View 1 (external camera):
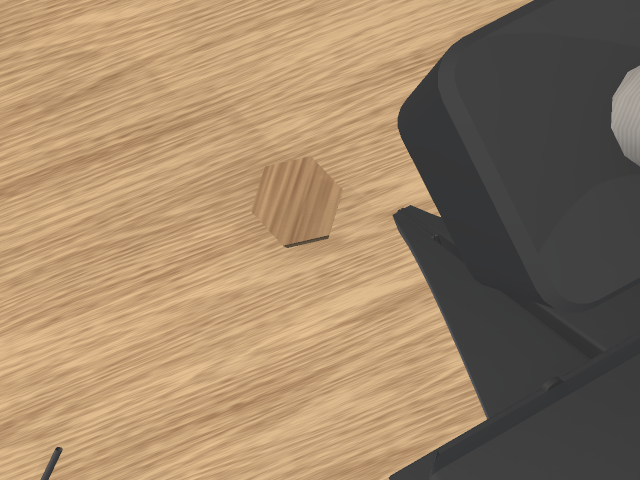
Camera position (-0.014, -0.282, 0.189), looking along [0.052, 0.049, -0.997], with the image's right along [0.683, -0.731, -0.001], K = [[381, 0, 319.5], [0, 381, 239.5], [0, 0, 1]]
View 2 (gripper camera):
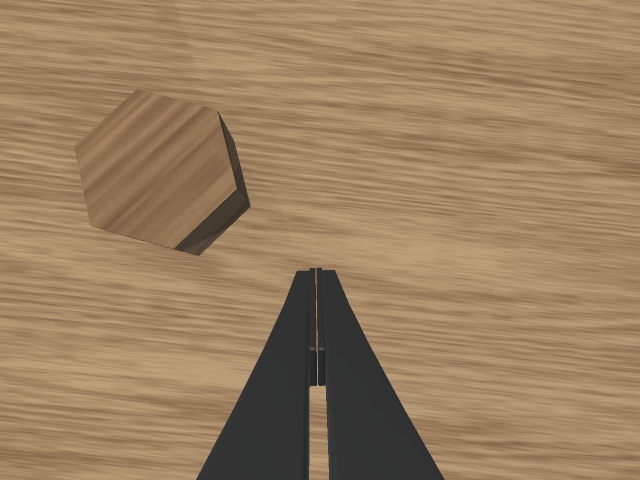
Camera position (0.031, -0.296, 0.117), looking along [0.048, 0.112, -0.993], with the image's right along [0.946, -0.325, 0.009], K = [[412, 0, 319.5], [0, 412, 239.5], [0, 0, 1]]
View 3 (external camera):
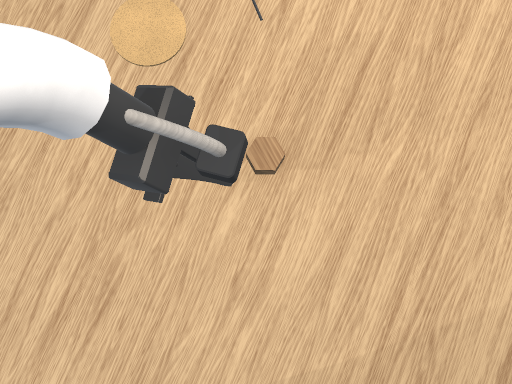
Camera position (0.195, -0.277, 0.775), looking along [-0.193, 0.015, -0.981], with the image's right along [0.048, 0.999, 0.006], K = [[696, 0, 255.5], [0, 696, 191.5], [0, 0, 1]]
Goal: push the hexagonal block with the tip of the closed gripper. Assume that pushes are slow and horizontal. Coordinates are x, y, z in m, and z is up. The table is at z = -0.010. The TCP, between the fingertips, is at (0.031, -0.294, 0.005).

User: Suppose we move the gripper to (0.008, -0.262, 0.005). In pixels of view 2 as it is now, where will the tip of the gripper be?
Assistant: (197, 198)

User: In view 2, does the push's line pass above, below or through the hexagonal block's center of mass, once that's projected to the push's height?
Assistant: Through it

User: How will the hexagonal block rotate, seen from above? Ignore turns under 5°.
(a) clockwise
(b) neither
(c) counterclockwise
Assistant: b
